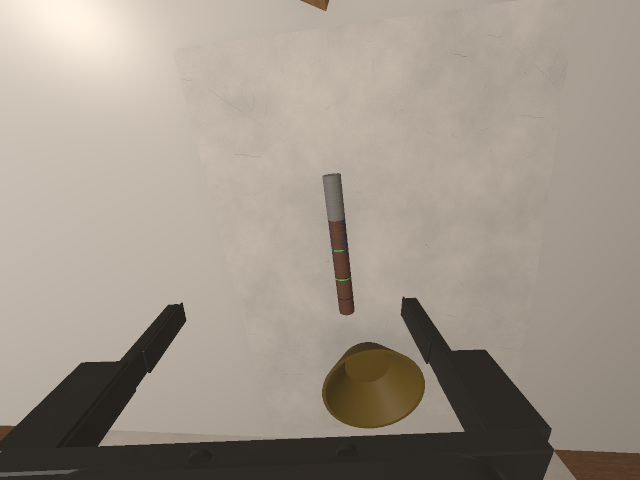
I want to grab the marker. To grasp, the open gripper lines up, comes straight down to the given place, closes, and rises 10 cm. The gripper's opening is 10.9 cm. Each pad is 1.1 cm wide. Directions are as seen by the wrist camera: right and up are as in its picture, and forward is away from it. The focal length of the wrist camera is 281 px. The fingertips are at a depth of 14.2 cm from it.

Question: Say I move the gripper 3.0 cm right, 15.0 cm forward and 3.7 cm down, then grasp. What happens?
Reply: It's held firmly, and lifts cleanly.

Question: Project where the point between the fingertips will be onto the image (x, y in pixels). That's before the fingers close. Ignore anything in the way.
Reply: [336, 308]

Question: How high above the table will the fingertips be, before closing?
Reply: 0.8 cm
